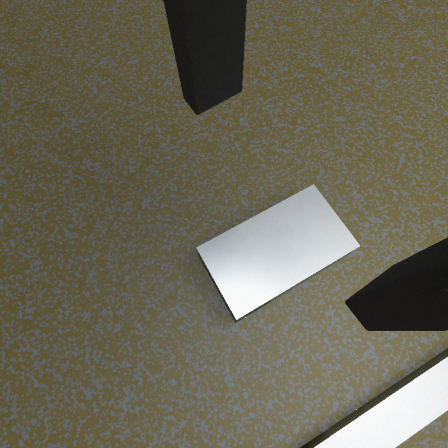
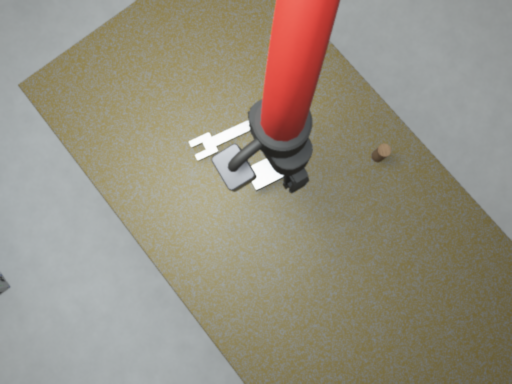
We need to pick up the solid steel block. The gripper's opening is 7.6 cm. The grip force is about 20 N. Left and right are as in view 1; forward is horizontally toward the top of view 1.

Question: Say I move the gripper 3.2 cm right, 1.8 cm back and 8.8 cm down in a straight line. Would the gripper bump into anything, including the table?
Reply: Yes
